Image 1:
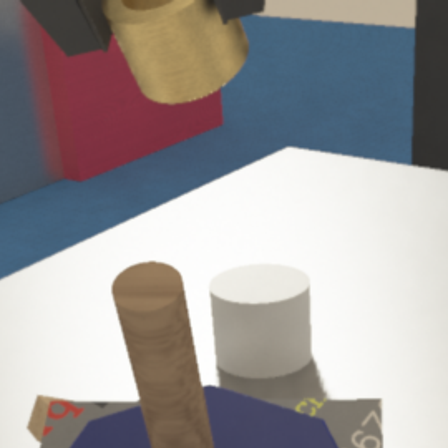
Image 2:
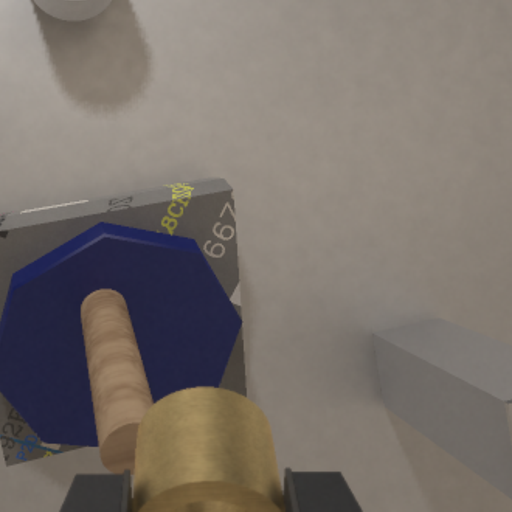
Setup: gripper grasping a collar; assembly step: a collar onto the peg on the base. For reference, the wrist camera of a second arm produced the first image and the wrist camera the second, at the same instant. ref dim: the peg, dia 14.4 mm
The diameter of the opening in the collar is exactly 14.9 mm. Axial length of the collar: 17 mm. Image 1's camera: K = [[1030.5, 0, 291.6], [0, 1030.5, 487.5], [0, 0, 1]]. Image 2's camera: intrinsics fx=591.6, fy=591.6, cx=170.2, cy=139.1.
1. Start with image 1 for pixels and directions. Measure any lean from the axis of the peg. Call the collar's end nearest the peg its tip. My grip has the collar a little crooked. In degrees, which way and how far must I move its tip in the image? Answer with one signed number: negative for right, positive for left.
14°
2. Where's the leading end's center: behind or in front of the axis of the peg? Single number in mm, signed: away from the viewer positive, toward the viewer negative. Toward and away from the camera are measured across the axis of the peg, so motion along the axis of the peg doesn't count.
25.4
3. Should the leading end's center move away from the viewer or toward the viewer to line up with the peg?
Toward
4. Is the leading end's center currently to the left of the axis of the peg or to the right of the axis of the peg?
Right
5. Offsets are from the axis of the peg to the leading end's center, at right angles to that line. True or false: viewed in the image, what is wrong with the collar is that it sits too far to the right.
True
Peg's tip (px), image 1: (147, 285)
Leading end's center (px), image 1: (194, 64)
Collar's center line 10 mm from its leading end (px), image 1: (174, 17)
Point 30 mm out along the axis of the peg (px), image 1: (118, 156)
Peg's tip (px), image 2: (132, 449)
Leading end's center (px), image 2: (204, 437)
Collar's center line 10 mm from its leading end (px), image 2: (207, 493)
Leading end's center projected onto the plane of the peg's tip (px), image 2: (166, 332)
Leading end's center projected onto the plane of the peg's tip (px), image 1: (211, 192)
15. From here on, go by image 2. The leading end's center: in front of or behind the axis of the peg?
In front
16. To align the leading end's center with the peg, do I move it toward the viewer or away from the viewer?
Away
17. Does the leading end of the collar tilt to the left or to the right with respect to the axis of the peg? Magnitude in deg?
Right, 14°
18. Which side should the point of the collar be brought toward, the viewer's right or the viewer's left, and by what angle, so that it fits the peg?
The viewer's left, 14°
